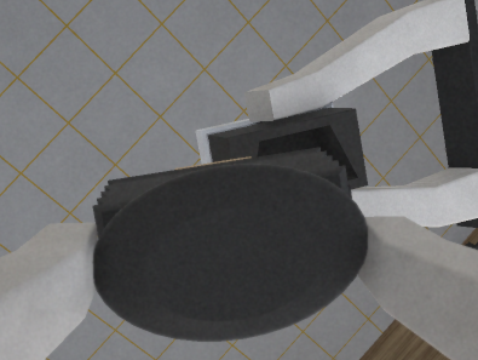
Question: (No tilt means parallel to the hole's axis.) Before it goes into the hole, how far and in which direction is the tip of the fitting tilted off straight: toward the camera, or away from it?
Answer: 15.9° away from the camera
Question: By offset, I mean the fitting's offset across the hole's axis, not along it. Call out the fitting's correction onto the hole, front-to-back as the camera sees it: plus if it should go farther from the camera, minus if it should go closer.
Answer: +27.1 mm
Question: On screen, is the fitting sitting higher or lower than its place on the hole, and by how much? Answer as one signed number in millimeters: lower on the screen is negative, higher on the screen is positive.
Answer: -12.0 mm
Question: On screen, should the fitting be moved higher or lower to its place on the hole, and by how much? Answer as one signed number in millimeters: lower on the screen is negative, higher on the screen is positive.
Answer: +12.0 mm
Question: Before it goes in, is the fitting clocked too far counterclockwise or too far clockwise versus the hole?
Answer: clockwise
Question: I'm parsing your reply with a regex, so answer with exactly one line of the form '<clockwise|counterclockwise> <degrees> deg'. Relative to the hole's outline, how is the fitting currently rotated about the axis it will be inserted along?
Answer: clockwise 1.8 deg
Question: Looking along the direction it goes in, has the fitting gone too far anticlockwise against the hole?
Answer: No
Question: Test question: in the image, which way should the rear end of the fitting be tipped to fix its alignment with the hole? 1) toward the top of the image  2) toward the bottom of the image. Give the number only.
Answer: 1
